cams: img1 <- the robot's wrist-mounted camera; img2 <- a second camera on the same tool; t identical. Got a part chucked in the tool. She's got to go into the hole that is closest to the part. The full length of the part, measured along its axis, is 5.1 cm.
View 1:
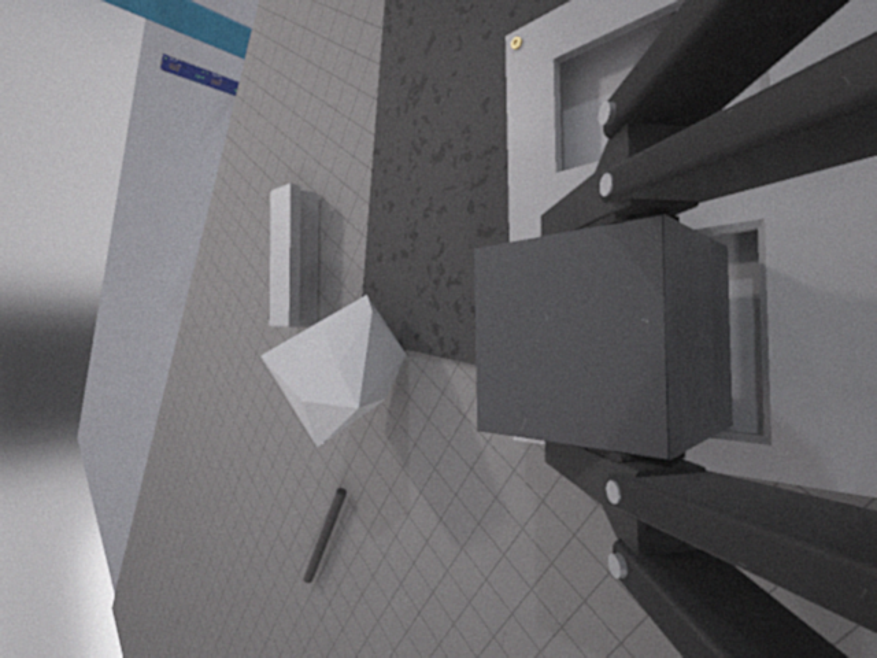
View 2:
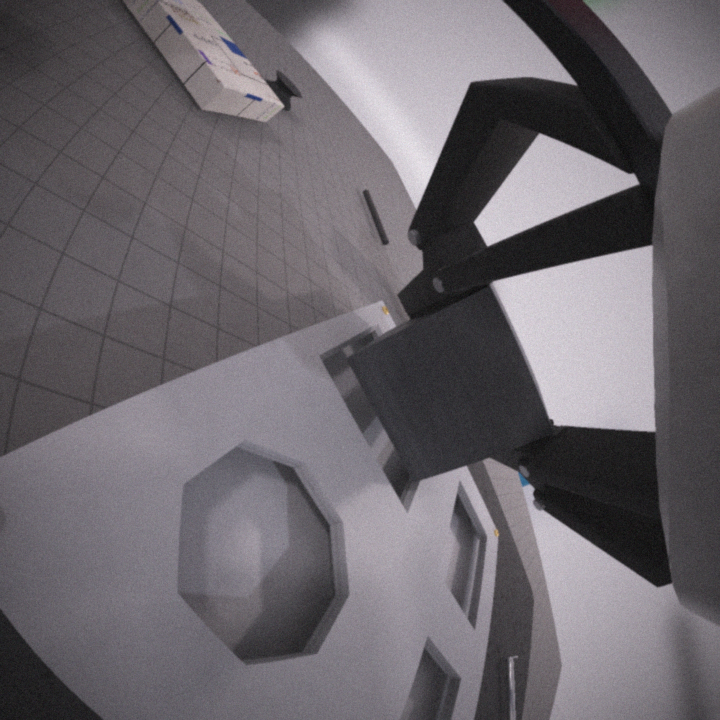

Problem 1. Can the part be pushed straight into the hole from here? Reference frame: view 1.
Yes. It's lined up and straight, so push it straight in.
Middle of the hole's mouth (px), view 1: (651, 333)
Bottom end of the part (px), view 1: (640, 336)
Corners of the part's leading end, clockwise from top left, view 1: (566, 266), (728, 246), (733, 425), (569, 409)
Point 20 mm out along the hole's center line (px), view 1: (625, 333)
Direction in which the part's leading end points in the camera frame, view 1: [0.69, 0.01, 0.72]
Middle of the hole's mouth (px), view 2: (391, 405)
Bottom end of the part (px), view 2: (399, 397)
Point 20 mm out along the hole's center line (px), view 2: (436, 386)
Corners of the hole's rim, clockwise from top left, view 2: (324, 359), (378, 328), (434, 434), (406, 505)
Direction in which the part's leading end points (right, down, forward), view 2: [-0.81, 0.40, 0.43]
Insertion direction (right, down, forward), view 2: [-0.81, 0.40, 0.42]
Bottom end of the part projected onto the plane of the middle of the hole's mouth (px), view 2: (391, 401)
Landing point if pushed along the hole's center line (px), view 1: (644, 336)
